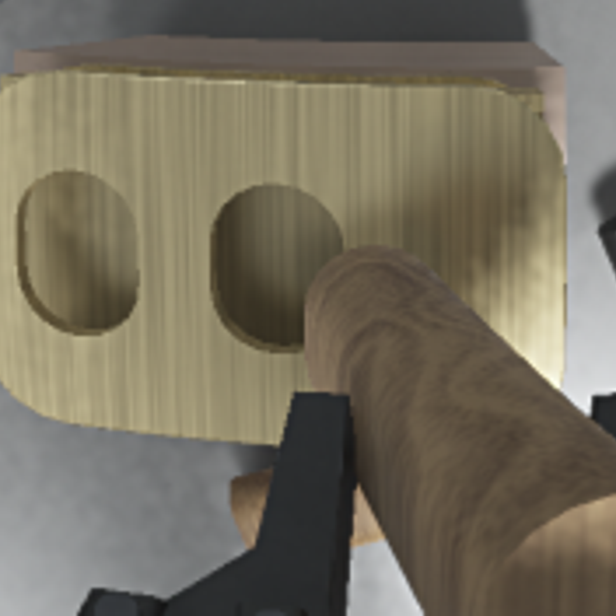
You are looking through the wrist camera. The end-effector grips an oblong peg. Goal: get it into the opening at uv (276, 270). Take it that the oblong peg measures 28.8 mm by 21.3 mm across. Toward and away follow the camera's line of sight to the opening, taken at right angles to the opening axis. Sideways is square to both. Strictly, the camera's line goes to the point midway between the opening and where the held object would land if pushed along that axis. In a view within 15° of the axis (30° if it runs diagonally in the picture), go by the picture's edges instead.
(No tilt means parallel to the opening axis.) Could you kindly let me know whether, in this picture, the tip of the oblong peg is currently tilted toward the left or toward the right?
The tip is tilted toward the left.

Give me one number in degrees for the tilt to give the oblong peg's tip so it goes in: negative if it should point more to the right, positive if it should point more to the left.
-15°

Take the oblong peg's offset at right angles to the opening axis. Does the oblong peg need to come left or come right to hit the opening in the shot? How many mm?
Left, 18.3 mm
